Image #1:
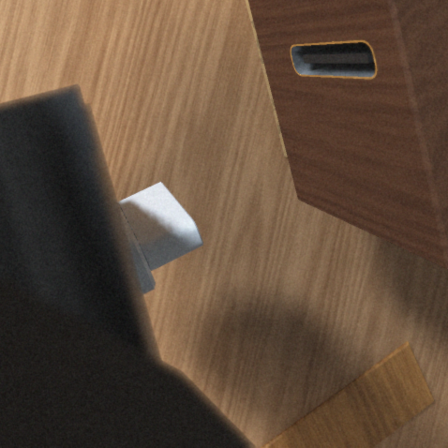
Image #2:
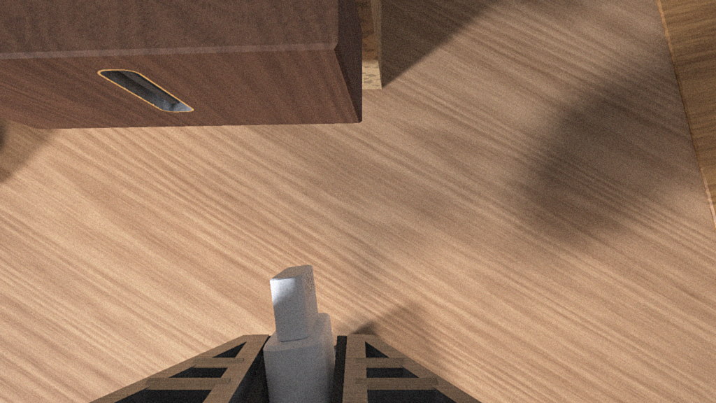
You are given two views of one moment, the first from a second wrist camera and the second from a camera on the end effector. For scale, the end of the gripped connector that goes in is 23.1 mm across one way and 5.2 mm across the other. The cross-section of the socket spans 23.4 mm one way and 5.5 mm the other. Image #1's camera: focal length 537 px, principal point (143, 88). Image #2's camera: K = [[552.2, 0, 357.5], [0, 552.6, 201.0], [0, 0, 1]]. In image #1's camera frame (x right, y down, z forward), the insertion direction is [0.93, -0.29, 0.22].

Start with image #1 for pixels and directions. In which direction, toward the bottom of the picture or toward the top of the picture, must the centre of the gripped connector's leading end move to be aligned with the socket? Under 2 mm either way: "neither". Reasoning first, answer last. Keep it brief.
Leading end at (180, 210), socket at (328, 60)
Gap along the axis ≈ 28.8 mm
Pushed straight in, it lands at (313, 161)
Its miss has a component of 90.4 px toward the bottom of the picture
Scale that way ≈ 5.51 px/mm
Offset = 90.4 / 5.51 = 16.4 mm
So: Up

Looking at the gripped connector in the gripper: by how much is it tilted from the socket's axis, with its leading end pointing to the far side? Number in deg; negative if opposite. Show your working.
If it were straight, the gripped connector would be seen about 77° from end-on
It's seen about 83° from end-on
Its tail end leans 83 - 77 = 6° to the far side, so its leading end points to the near side
So: -6

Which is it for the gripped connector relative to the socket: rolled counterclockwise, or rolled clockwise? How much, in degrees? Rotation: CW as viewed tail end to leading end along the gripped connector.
5 deg clockwise

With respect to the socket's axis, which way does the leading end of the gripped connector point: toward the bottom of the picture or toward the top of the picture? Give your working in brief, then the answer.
Leading end at (180, 210)
10 mm back along its center line: (131, 233)
If it were straight, that would be at (130, 228)
The difference has a component of 5.7 px toward the bottom of the picture
At about 5.63 px/mm, that's 5.7 / 5.63 = 1.0 mm
Its tail end leans asin(1.0 / 10) = 6° that way, so its leading end points toward the top of the picture
So: Up

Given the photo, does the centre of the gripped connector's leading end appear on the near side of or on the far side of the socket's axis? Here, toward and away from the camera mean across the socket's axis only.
Far side

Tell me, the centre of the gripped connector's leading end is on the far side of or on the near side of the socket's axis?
Far side
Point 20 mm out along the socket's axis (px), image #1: (222, 93)
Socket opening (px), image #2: (151, 93)
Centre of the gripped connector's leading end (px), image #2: (293, 270)
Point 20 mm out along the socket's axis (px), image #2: (147, 218)
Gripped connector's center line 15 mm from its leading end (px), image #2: (303, 355)
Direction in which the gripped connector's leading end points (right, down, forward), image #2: [-0.13, -0.99, 0.04]
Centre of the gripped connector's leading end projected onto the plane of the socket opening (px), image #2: (294, 110)

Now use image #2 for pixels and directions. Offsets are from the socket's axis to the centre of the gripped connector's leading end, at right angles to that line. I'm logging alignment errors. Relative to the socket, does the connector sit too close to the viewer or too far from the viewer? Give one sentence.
It sits too far from the viewer.

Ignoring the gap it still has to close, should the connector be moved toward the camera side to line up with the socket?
Yes
